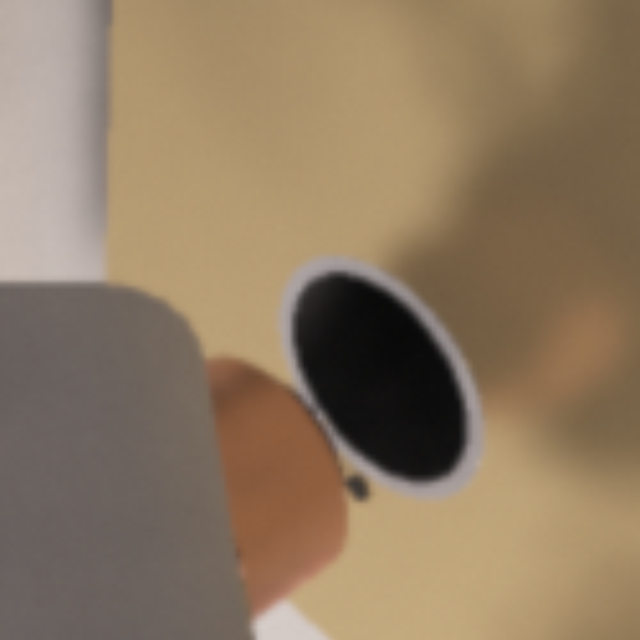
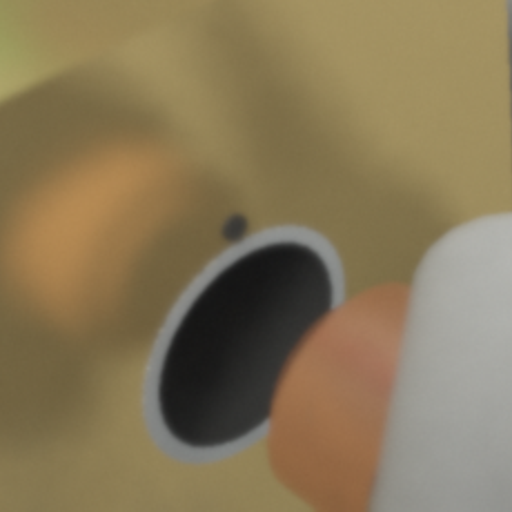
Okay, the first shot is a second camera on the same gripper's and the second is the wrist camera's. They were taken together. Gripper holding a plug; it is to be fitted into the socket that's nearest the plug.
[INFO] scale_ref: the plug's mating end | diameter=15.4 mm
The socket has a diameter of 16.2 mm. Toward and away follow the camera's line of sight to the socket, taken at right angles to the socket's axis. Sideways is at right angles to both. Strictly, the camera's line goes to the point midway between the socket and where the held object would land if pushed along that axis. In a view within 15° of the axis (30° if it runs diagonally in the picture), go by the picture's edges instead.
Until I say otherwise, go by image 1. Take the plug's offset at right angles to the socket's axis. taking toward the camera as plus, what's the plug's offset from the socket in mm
-1.9 mm
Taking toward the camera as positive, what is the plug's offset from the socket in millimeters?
-1.9 mm
